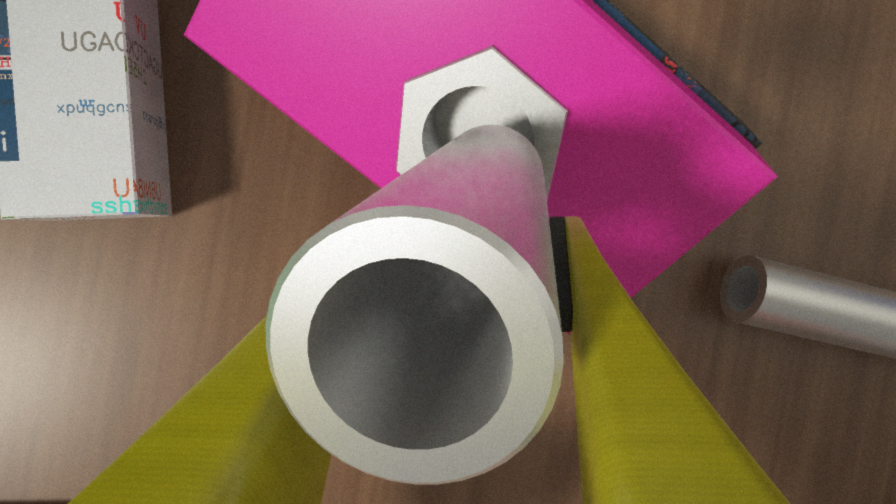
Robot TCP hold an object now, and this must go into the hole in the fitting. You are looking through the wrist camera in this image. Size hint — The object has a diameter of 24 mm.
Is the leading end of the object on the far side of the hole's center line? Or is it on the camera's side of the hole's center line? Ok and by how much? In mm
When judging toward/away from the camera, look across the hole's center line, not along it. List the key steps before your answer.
Leading end at [490, 178], hole at [477, 143]
Gap along the axis ≈ 10.8 mm
Pushed straight in, it lands at [495, 162]
Its miss has a component of 10.9 px away from the camera
Scale that way ≈ 3.94 px/mm
Offset = 10.9 / 3.94 = 2.8 mm
So: far side, 2.8 mm
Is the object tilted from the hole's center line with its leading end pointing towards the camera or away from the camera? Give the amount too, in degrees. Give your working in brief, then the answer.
If it were straight, the object would be seen about 22° from end-on
It's seen about 9° from end-on
Its rear end leans 22 - 9 = 13° towards the camera, so its leading end points away from the camera
So: away, 13 degrees
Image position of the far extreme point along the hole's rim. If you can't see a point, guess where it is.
[458, 191]
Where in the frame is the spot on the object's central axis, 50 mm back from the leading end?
[467, 228]
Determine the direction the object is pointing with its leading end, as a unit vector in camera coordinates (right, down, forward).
[0.14, -0.27, 0.95]
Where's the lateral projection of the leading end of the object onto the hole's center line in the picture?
[470, 157]
